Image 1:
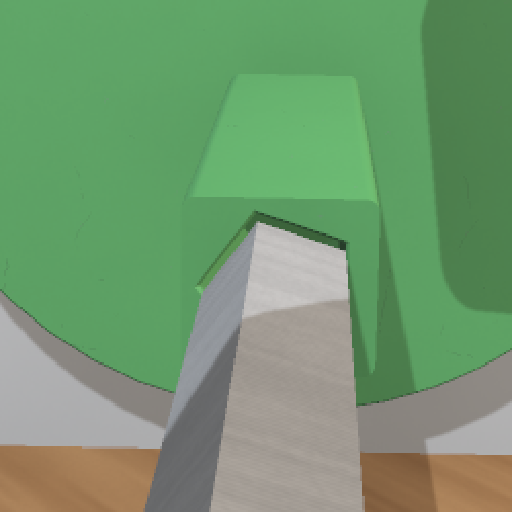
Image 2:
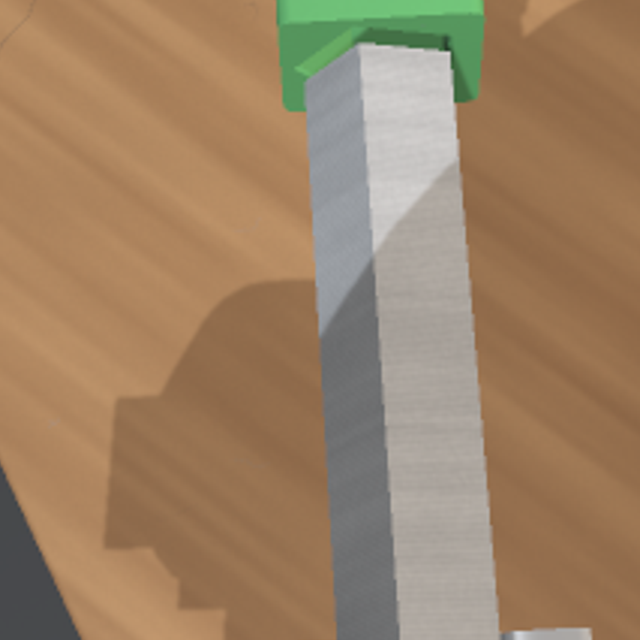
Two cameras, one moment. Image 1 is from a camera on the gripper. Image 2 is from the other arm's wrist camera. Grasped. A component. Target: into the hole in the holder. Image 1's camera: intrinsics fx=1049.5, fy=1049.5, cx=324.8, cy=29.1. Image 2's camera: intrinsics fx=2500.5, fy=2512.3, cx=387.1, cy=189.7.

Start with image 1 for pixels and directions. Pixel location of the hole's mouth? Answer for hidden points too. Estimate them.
(279, 288)

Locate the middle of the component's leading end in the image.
(280, 294)

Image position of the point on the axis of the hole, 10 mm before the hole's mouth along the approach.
(276, 324)

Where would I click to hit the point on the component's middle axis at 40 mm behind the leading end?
(263, 494)

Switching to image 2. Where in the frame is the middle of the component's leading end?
(384, 77)

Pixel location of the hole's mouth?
(381, 64)

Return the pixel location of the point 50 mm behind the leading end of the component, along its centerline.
(413, 481)

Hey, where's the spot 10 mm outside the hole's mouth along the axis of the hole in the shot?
(386, 139)

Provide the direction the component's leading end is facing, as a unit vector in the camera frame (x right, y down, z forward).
[-0.07, -0.91, 0.41]

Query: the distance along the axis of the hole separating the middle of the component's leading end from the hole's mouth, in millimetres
1.8 mm

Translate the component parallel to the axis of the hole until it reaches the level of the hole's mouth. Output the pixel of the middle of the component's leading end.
(383, 63)

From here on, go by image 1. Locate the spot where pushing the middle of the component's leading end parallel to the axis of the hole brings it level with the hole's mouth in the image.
(281, 288)

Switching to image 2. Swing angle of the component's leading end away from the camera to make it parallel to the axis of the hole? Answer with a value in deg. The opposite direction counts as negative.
0

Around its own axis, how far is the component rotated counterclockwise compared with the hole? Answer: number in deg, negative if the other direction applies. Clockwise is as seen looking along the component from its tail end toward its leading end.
0

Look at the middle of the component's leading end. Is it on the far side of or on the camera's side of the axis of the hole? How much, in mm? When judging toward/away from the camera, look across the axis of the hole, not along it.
0.0 mm
